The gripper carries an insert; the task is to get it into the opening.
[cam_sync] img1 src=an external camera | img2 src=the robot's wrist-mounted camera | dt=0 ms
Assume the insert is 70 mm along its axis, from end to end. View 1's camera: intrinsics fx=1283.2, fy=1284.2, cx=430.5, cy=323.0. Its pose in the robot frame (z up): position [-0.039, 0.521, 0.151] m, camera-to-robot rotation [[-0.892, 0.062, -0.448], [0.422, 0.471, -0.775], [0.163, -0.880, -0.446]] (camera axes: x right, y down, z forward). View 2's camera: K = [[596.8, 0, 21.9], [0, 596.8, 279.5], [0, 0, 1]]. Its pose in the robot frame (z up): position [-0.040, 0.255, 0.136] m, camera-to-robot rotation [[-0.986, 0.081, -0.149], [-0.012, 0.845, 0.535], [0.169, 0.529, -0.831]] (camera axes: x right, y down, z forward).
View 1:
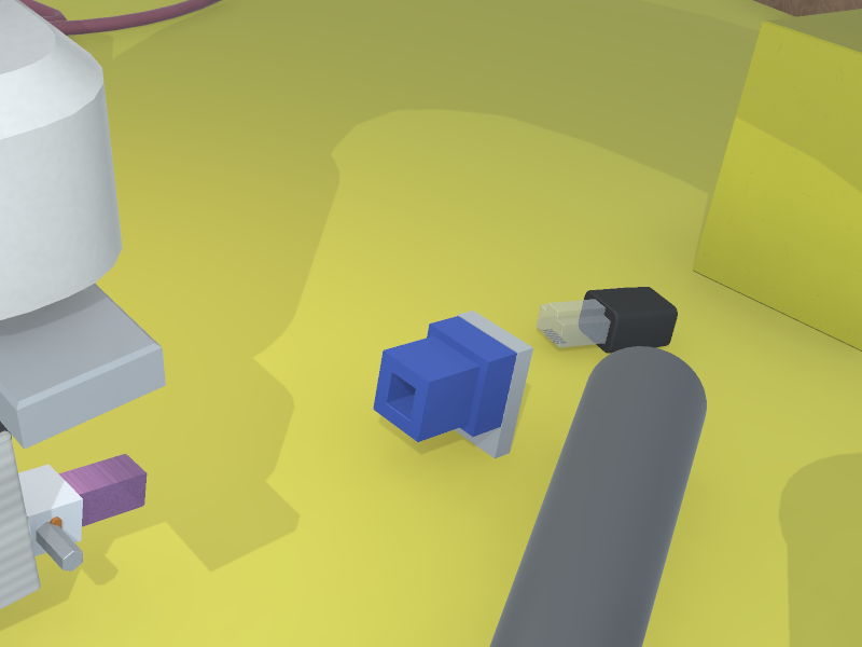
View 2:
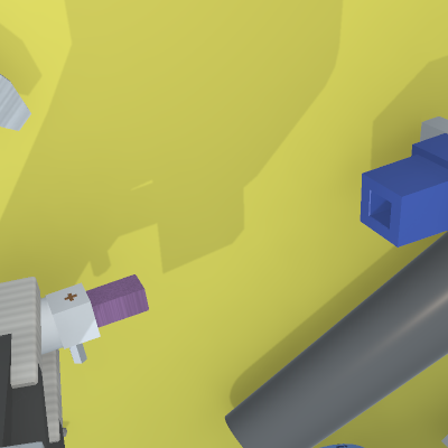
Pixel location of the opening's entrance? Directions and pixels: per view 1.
(400, 396)

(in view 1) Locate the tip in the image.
(135, 479)

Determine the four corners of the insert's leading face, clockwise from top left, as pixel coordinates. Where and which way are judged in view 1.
(126, 453), (147, 472), (145, 505), (124, 485)

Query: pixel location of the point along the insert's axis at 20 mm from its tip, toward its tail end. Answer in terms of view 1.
(29, 513)

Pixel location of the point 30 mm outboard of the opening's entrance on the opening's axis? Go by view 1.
(284, 432)

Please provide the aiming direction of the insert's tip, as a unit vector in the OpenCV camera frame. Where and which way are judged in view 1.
[0.73, -0.20, 0.66]

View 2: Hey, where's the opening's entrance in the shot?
(379, 209)

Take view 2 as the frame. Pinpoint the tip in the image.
(142, 291)

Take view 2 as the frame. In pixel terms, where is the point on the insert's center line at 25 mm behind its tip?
(48, 324)

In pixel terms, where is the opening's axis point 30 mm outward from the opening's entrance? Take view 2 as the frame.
(265, 249)

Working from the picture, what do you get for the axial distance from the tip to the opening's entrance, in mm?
62 mm

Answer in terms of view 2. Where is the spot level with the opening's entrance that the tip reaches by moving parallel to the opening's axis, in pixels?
(380, 210)

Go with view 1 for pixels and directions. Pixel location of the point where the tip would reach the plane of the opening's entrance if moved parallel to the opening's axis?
(400, 395)

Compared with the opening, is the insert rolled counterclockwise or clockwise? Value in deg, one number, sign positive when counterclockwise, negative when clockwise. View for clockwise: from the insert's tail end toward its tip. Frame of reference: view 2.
0
